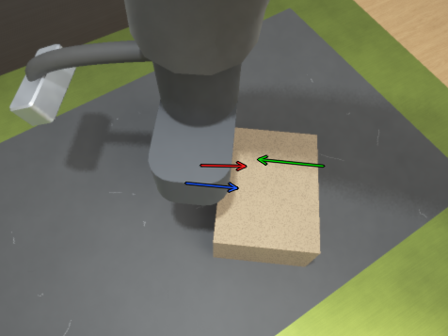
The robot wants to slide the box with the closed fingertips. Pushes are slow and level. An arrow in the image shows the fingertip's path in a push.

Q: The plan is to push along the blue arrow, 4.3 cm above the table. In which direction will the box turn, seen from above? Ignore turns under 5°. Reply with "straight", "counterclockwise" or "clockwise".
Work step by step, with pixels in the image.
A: The push goes from [186, 183] to [236, 188].
In the image, it goes mostly right.
The center of mass is at [265, 196]. Projected to the push's height, it's at [266, 190].
The push's line passes through the center of mass.
Pushing right, through the center of mass, slides it with almost no turn.
Answer: straight
